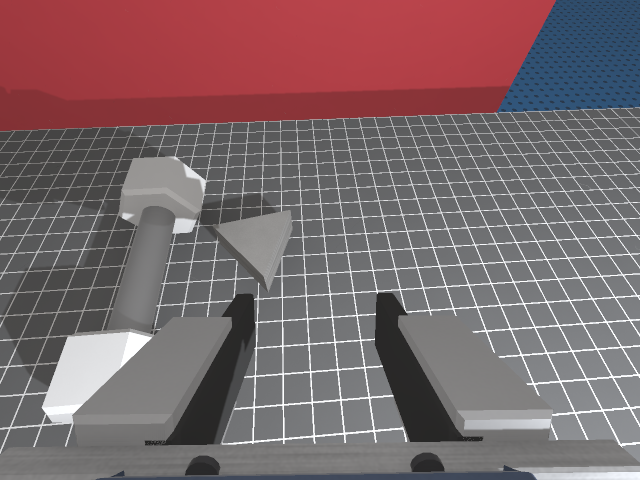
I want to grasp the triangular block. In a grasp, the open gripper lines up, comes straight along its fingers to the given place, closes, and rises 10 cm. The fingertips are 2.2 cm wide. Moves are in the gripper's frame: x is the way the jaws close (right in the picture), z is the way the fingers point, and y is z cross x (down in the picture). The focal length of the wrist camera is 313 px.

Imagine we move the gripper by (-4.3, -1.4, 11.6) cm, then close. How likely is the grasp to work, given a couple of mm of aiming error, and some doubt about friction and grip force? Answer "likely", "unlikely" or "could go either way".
unlikely
